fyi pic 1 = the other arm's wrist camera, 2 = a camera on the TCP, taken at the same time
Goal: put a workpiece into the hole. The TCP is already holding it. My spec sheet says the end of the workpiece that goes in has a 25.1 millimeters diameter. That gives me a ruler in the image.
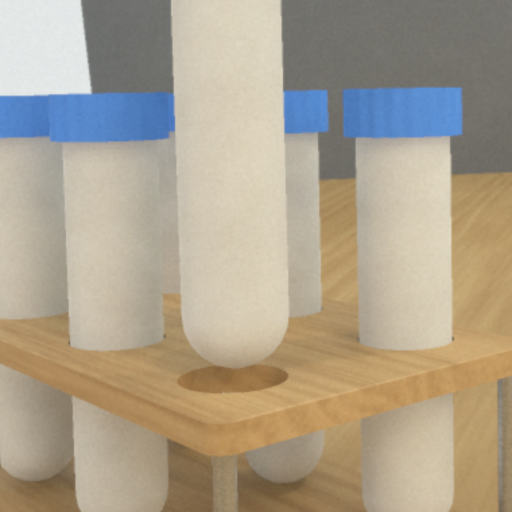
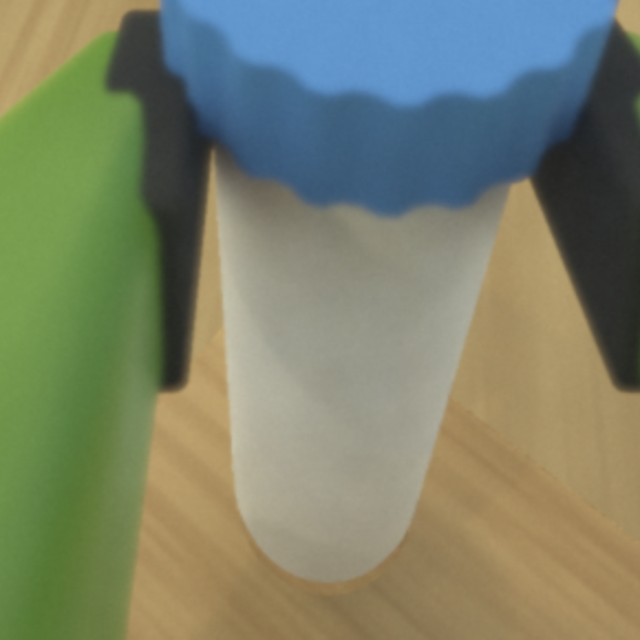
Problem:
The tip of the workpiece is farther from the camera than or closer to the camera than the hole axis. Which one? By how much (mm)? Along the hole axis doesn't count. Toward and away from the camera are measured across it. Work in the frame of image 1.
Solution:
1.8 mm farther
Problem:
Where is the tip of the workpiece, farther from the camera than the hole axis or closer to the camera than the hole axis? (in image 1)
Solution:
Farther
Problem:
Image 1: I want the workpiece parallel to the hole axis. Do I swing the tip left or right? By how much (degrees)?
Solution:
0°
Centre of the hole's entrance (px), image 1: [233, 377]
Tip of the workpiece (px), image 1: [237, 365]
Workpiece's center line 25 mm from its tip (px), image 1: [234, 260]
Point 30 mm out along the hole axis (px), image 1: [229, 250]
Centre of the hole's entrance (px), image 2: [324, 490]
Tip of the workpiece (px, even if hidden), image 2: [322, 500]
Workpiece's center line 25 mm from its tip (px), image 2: [329, 436]
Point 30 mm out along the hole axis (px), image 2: [332, 410]
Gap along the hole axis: 2.4 mm
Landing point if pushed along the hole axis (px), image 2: [322, 505]
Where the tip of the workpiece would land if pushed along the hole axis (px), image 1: [237, 375]
